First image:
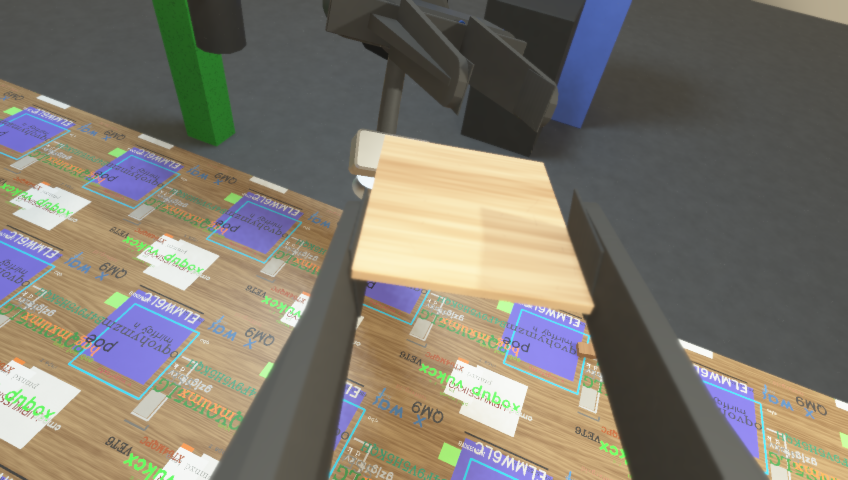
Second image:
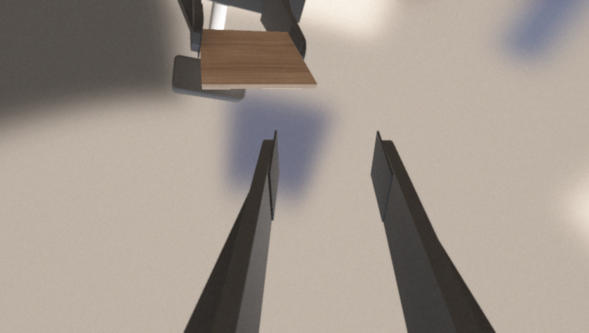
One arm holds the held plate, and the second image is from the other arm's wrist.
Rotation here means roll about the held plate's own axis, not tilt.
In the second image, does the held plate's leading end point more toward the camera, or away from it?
toward
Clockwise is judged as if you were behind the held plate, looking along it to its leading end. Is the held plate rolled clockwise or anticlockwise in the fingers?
clockwise
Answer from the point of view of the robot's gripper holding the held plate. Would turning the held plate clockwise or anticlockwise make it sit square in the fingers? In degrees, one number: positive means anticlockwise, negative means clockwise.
11
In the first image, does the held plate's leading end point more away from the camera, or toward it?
away
